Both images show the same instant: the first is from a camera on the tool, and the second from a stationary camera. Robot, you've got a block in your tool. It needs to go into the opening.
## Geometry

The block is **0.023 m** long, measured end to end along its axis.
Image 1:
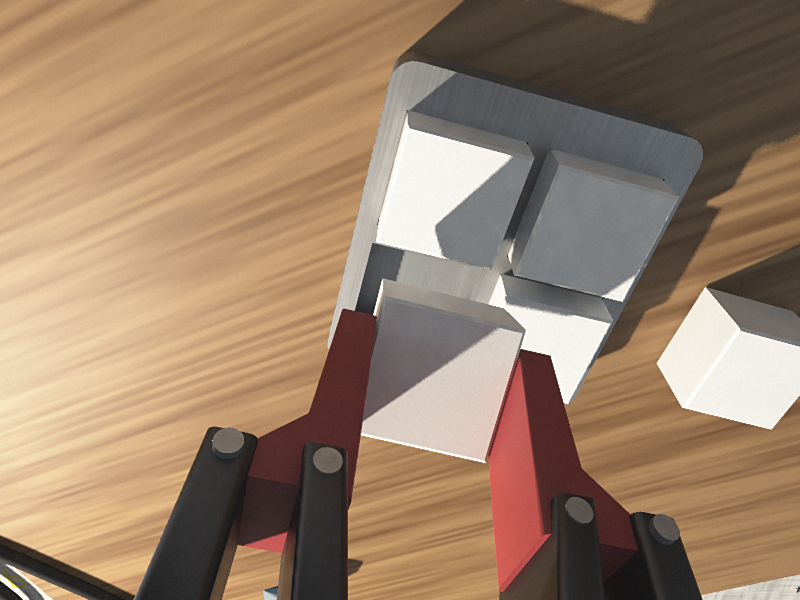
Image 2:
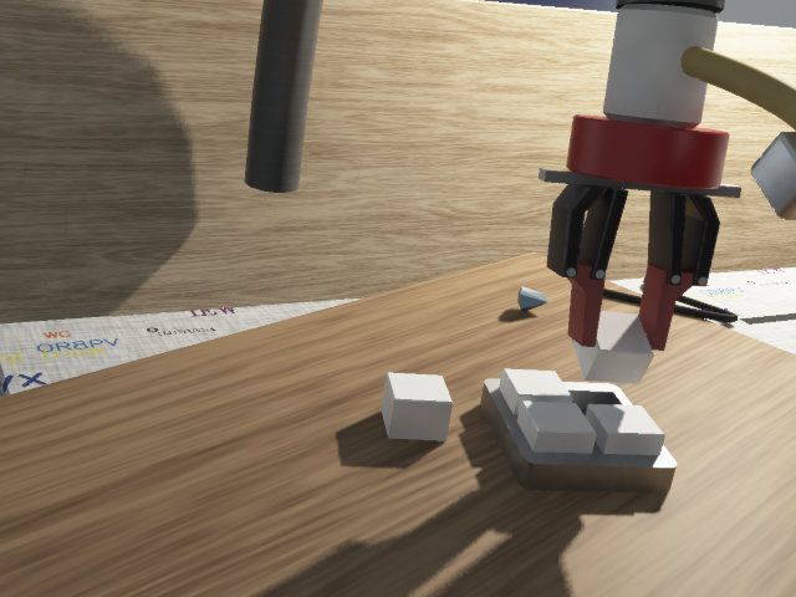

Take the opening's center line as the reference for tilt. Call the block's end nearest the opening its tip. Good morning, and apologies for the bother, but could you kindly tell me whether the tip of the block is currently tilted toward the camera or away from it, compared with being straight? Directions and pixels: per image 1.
Away

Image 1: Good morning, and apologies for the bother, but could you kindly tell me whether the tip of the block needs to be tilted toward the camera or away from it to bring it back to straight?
Toward

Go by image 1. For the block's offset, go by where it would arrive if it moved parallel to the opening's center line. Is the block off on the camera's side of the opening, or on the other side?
the camera's side

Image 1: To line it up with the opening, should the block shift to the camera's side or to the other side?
the other side

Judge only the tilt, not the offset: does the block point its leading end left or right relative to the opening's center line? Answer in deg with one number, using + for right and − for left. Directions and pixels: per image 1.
-4

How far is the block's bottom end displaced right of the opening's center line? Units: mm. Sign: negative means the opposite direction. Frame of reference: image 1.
+4

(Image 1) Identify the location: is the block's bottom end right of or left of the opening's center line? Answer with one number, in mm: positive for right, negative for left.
+4

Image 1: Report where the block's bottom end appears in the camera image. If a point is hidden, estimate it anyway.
[427, 351]

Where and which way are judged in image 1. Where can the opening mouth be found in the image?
[412, 302]

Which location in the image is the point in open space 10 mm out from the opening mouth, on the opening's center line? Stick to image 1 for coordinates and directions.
[412, 321]

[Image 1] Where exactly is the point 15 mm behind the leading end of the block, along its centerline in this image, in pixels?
[433, 370]

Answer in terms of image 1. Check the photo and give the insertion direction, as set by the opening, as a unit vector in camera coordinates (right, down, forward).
[0.02, -0.52, 0.86]

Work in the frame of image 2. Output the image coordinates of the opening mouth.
[596, 404]

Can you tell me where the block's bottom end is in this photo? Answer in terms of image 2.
[604, 362]

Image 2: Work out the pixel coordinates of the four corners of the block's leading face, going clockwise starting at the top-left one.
[572, 340], [622, 344], [636, 384], [585, 380]

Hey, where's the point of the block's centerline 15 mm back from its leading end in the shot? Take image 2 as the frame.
[613, 342]

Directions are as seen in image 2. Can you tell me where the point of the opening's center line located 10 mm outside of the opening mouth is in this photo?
[600, 387]

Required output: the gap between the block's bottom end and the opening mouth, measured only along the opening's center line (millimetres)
27

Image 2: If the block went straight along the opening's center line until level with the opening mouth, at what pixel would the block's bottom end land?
[593, 406]

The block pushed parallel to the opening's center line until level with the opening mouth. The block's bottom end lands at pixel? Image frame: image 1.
[425, 295]
